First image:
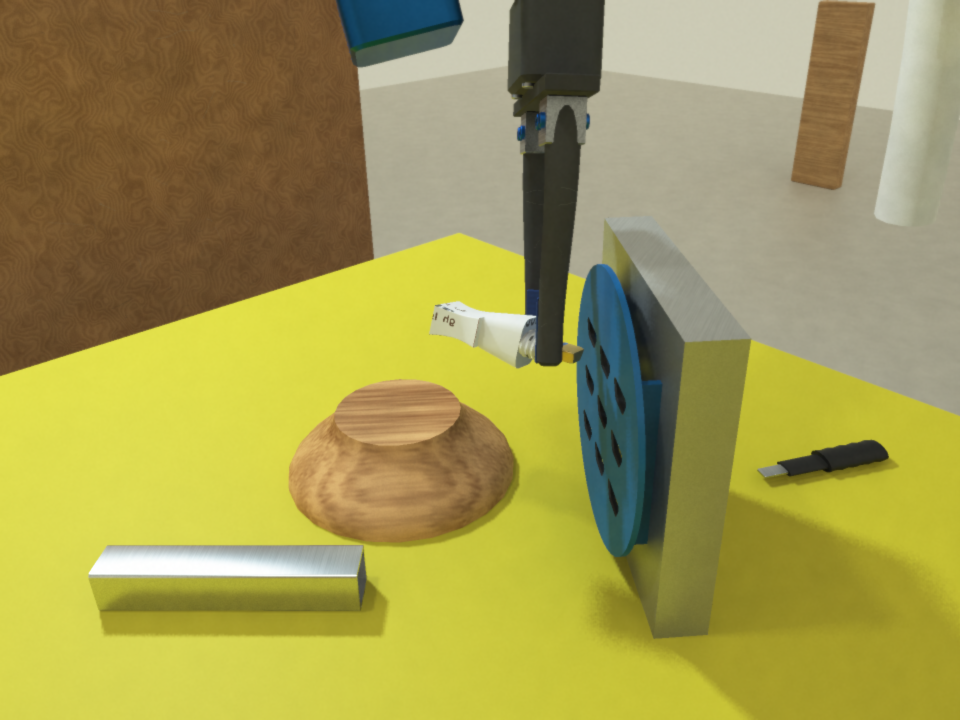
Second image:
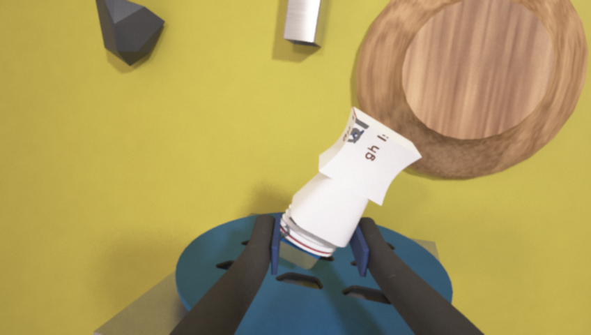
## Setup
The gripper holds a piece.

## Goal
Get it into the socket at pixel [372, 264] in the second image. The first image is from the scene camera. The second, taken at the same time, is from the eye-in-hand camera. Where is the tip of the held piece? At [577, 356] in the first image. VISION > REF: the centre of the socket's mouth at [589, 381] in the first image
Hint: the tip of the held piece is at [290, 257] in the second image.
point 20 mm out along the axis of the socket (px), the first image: [546, 383]
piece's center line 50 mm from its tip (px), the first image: [469, 324]
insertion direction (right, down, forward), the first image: [1.00, -0.05, 0.06]
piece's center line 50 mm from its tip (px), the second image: [364, 160]
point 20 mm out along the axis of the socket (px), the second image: [377, 224]
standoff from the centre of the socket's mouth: 12.0 mm
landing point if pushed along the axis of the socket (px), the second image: [289, 285]
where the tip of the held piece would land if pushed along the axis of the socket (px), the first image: [606, 355]
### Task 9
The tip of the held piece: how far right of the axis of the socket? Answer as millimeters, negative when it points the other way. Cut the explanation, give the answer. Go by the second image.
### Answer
-34.9
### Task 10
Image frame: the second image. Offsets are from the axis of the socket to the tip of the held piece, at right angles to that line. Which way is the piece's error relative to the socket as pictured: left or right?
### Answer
Left
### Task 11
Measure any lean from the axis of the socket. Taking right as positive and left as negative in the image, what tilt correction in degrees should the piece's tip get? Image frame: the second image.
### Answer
29°
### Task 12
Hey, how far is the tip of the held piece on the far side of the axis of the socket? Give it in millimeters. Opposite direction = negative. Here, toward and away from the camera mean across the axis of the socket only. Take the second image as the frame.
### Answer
-25.5
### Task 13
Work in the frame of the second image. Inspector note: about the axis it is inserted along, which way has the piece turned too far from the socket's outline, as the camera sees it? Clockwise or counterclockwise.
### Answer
counterclockwise
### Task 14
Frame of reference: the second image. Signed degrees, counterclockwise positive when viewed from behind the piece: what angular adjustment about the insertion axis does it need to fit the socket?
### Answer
-17
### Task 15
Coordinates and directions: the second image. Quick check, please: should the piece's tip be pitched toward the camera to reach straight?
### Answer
Yes
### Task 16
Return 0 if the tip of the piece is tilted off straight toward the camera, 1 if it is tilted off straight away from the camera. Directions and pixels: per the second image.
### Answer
1
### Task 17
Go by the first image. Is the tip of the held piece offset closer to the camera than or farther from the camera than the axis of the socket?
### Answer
closer
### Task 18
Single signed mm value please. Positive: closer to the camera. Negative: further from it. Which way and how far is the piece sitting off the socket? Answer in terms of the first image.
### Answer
41.8
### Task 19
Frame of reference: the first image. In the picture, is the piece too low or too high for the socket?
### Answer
It's too high in the picture.
